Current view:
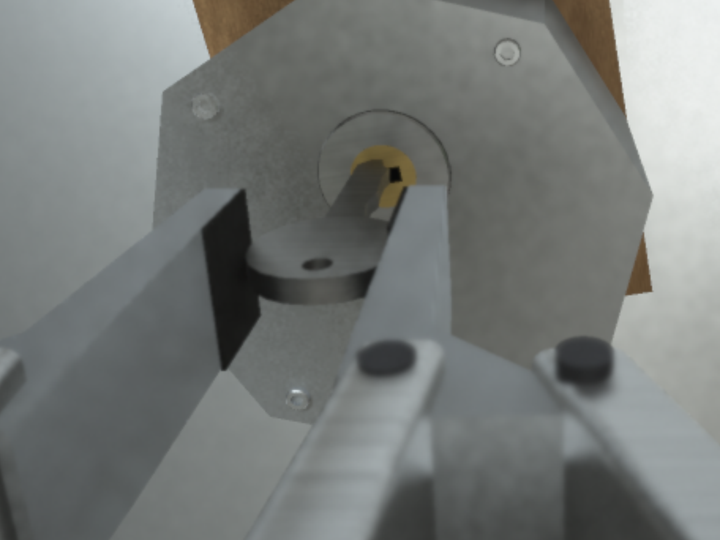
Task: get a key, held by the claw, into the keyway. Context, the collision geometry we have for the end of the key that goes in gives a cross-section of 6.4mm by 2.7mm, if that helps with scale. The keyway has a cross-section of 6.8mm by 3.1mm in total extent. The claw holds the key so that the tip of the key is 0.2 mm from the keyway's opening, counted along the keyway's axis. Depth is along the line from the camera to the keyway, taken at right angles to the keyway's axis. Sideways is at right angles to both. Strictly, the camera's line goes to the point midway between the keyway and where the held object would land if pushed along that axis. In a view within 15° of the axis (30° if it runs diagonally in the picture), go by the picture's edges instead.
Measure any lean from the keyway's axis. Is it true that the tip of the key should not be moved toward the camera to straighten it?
No
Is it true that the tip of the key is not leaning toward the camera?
Yes
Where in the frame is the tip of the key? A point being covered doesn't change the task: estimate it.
(378, 166)
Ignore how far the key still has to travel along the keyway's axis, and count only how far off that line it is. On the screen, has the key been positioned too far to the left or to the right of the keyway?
It has been positioned too far to the left.
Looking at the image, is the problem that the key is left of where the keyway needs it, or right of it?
It's left of it.
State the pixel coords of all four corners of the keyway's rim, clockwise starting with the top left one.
(363, 171), (399, 166), (402, 181), (367, 187)
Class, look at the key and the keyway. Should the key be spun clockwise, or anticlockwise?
anticlockwise
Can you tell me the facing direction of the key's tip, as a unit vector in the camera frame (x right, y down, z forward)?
[-0.02, -0.30, 0.95]
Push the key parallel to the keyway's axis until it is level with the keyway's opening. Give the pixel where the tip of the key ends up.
(378, 165)
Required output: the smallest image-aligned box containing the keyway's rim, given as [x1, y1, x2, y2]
[363, 166, 402, 187]
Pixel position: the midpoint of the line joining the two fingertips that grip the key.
(330, 252)
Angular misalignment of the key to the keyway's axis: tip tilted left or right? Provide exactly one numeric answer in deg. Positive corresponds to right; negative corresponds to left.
-1
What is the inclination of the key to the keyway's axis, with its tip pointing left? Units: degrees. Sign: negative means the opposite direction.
+1
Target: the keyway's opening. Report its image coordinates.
(383, 176)
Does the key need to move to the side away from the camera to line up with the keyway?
Yes
